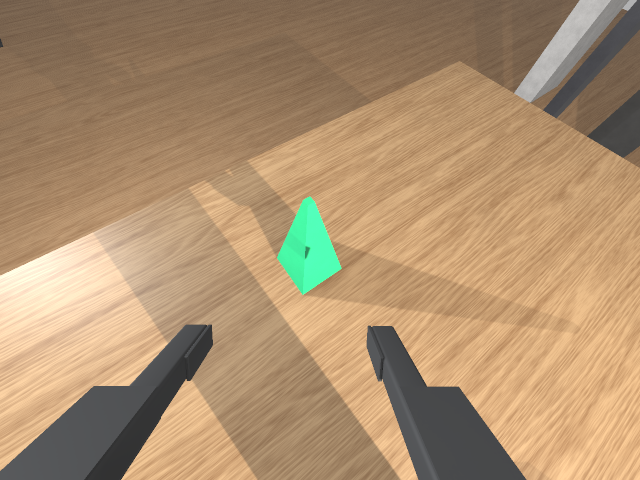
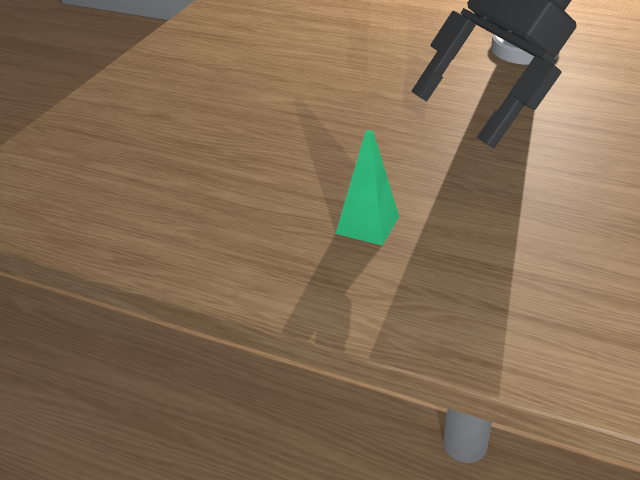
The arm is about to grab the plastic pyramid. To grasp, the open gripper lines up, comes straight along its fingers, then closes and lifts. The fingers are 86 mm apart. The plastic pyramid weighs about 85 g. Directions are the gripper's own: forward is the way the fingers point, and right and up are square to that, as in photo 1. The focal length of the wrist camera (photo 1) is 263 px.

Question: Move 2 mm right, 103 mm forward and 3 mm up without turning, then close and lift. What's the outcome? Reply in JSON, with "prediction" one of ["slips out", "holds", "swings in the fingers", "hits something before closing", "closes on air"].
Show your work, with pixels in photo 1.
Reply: Open fingertips: (256, 270) and (347, 271)
Their height above the table: 19 mm
Way in: clear.
The fingers overlap it by 18 mm from their tips.
They meet a corner or a slope.
That's too steep for friction to hold.
Answer: {"prediction": "slips out"}

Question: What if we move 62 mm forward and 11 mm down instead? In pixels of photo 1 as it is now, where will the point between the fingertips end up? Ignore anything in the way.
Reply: (297, 304)

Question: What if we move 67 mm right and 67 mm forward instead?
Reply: (380, 290)

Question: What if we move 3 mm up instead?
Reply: (290, 329)

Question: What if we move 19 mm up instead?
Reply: (290, 302)
